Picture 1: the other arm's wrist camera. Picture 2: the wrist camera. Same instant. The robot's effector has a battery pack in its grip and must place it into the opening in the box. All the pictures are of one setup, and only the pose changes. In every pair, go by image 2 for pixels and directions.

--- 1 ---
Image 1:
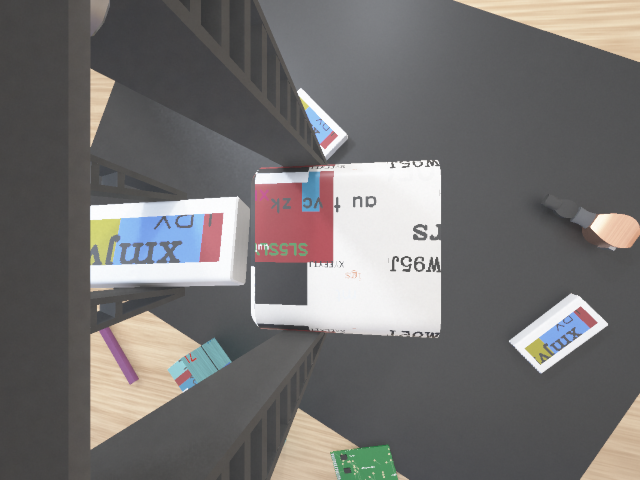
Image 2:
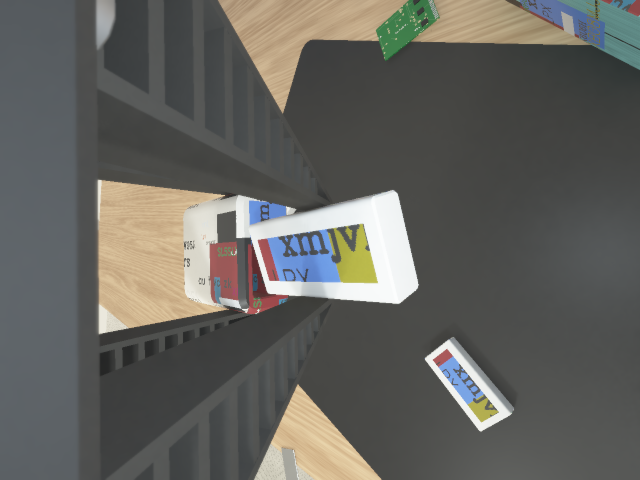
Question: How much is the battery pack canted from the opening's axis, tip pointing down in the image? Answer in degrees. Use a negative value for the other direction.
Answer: 2

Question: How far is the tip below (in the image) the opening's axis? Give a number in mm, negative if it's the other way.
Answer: -2.6

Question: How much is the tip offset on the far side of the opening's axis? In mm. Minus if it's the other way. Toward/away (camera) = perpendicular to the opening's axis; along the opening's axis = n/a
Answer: -3.1
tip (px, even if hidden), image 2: (269, 256)
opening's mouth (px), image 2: (266, 261)
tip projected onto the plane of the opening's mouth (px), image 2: (260, 256)
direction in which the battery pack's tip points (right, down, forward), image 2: [-0.68, 0.08, 0.73]

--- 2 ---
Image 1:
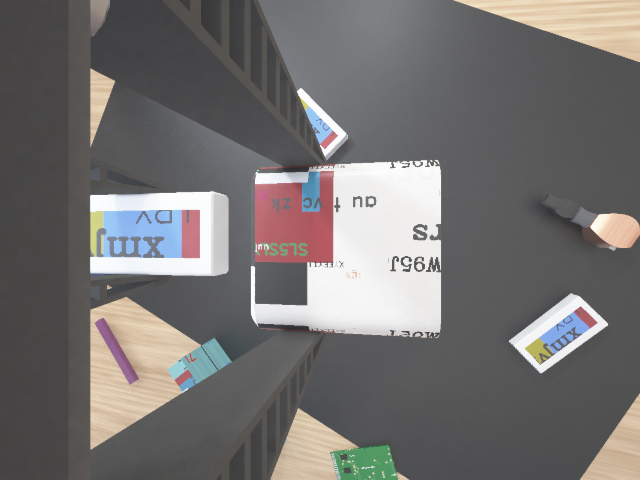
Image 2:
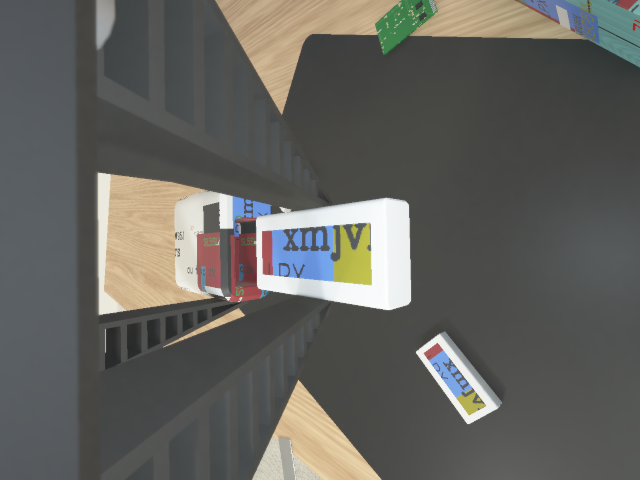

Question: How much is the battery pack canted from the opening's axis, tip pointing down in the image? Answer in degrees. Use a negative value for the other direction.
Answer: 0

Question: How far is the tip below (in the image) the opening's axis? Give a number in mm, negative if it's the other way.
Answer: 0.0

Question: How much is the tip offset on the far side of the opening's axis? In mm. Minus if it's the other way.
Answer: 0.0
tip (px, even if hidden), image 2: (268, 252)
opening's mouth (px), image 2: (249, 252)
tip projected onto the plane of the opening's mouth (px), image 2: (249, 252)
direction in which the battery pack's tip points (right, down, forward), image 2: [-0.69, 0.02, 0.72]

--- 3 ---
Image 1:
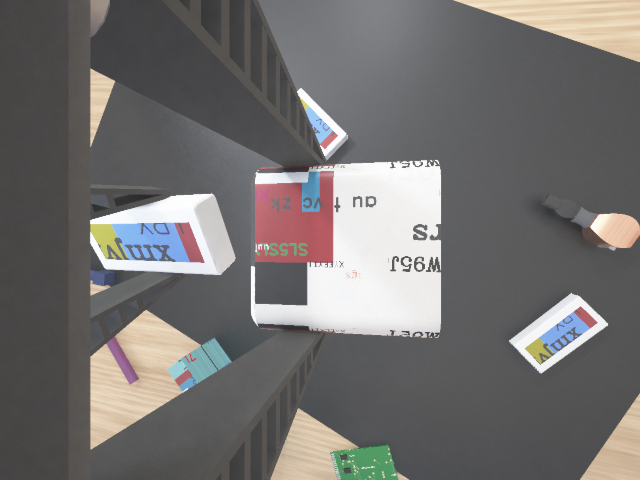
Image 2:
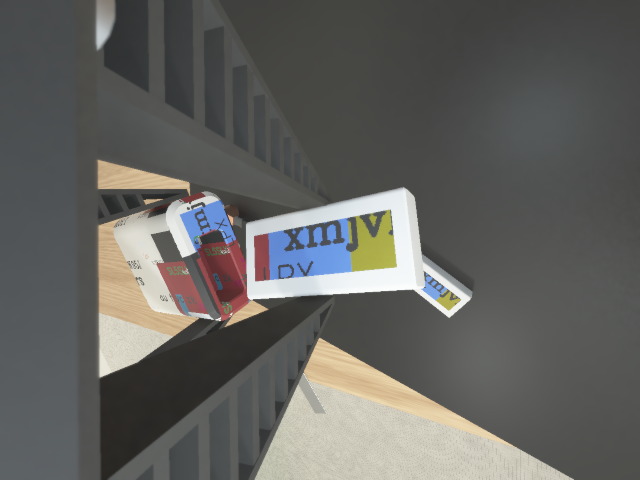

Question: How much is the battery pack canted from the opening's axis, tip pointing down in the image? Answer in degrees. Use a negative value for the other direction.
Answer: 4

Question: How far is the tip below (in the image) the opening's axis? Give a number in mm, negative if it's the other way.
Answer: -1.9

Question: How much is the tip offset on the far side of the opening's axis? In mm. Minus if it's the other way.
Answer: 3.5
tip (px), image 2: (256, 260)
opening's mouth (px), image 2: (221, 266)
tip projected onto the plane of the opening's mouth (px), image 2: (228, 262)
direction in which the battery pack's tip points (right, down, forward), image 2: [-0.86, 0.14, 0.49]

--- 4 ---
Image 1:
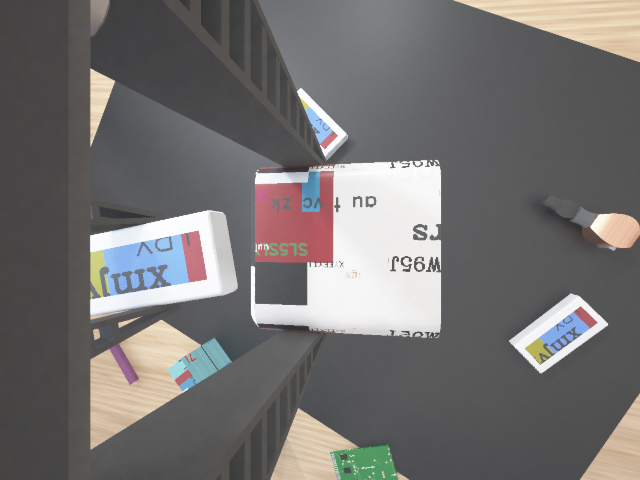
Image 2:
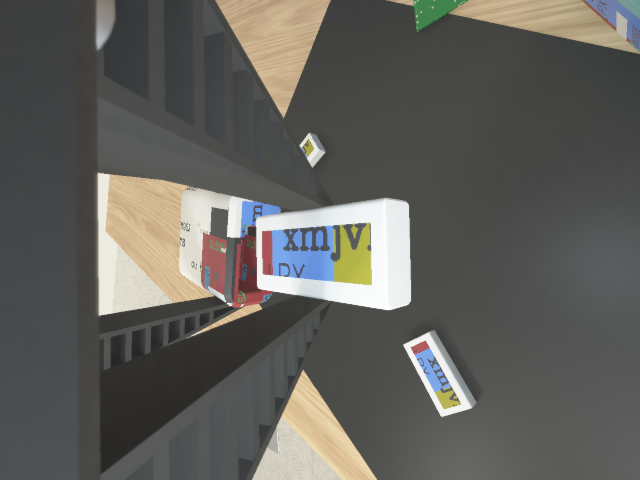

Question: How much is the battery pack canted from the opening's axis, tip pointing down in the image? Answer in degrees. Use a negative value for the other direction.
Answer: 10

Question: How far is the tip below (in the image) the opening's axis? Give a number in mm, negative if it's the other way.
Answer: -5.8

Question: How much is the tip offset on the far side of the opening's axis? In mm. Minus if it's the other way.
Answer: -4.1
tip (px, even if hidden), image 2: (268, 252)
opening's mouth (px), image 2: (254, 260)
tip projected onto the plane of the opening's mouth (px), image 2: (251, 246)
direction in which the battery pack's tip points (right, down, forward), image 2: [-0.69, 0.02, 0.72]

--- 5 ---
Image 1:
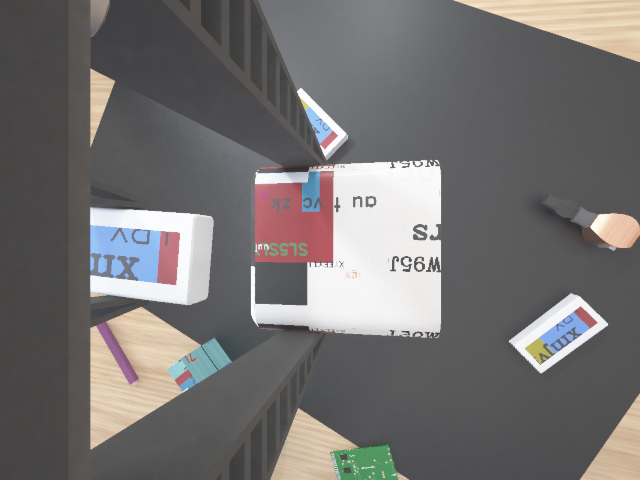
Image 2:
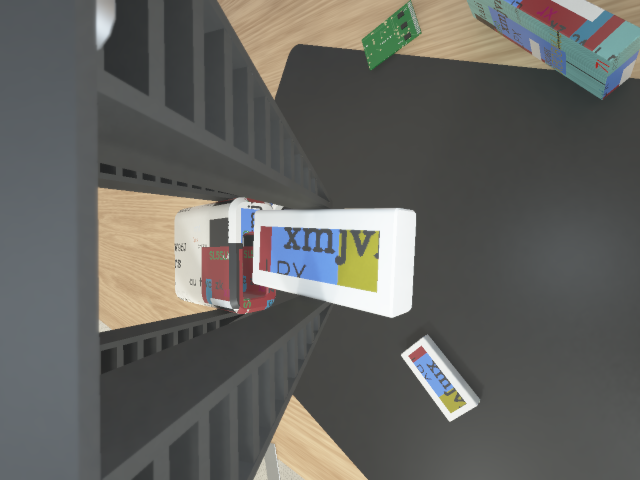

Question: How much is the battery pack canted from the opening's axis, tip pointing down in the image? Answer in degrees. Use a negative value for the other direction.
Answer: -5

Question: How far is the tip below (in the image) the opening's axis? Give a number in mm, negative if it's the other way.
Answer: -8.9

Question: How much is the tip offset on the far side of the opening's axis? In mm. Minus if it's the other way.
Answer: -9.8
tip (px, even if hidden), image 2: (265, 246)
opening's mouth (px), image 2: (255, 265)
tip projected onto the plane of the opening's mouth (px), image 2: (239, 247)
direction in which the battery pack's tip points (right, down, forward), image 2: [-0.74, -0.05, 0.67]
